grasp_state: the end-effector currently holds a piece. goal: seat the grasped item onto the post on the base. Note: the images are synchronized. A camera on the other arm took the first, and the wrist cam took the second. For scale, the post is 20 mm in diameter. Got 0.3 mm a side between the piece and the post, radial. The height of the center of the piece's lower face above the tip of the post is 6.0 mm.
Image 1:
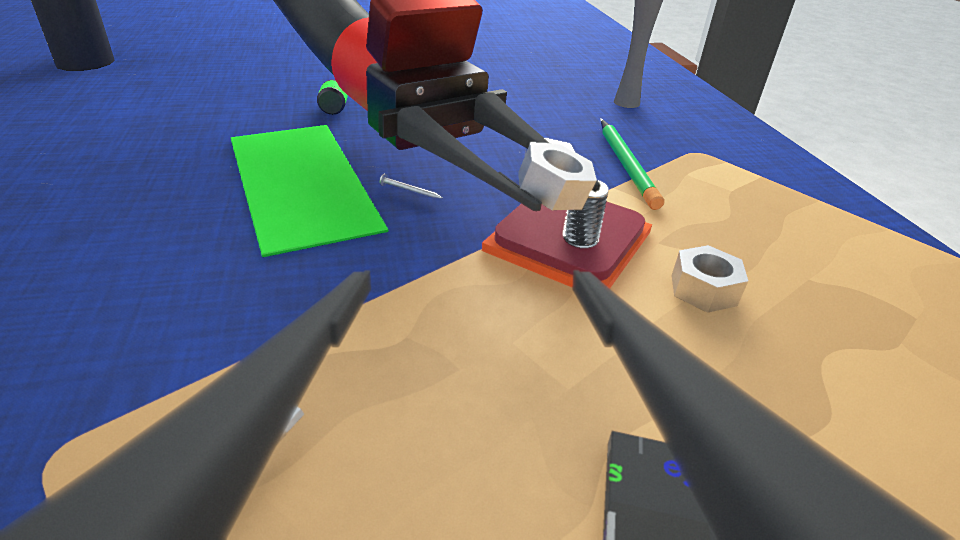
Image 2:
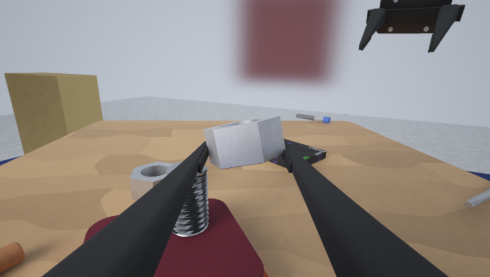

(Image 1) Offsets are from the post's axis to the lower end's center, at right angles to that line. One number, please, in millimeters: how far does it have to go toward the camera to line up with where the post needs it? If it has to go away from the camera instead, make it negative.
-21.1 mm
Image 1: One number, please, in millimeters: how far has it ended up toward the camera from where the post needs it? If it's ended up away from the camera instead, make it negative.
+21.1 mm
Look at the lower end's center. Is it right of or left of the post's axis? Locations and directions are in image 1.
left
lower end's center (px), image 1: [549, 190]
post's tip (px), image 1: [590, 187]
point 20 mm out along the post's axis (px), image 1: [597, 151]
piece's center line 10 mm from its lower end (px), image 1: [557, 173]
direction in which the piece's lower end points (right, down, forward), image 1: [-0.30, 0.75, 0.59]
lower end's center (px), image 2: [247, 157]
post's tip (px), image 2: [187, 167]
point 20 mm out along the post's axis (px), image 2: [185, 127]
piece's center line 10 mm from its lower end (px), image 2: [243, 137]
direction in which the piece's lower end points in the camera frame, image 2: [0.18, 0.98, 0.12]
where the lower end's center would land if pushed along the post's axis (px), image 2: [246, 169]
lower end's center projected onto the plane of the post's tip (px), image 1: [547, 201]
